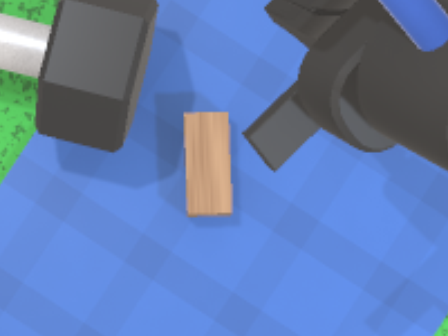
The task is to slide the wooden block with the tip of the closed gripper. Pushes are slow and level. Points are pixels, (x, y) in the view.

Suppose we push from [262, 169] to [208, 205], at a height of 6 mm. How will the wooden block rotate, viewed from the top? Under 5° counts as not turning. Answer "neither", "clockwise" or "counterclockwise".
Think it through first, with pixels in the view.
In the view, it goes mostly left.
The center of mass is at [207, 164].
The push's line passes below the center of mass.
Pushing left, below the center of mass, turns it clockwise.
Answer: clockwise
